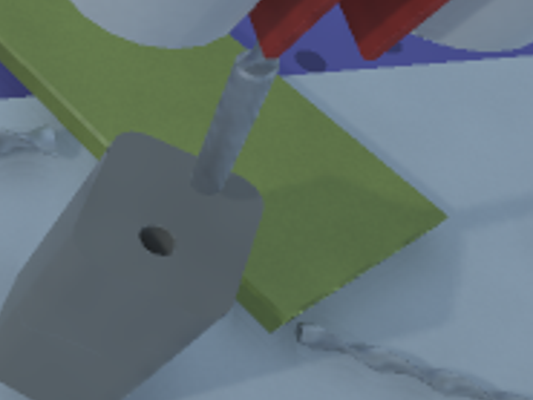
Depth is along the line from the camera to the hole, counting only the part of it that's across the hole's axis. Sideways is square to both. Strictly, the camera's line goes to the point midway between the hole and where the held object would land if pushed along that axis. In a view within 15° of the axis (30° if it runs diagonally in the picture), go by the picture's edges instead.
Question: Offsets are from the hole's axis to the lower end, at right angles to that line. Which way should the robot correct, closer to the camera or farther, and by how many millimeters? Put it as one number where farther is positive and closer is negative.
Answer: -7.7 mm

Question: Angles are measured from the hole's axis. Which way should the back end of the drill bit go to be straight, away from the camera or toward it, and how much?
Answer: Away from the camera, 19 degrees.

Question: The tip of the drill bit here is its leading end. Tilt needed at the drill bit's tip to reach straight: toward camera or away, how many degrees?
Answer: Toward, 19°

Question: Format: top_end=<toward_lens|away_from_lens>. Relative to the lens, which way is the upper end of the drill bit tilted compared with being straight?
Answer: top_end=toward_lens

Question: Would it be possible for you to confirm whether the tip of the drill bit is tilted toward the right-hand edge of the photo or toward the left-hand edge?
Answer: It is tilted toward the right-hand edge.

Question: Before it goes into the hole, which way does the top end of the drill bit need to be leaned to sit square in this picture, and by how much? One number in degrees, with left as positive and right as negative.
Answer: -7°

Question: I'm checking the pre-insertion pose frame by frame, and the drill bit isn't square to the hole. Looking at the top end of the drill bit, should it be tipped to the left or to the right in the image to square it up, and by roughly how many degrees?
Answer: To the right, about 7°
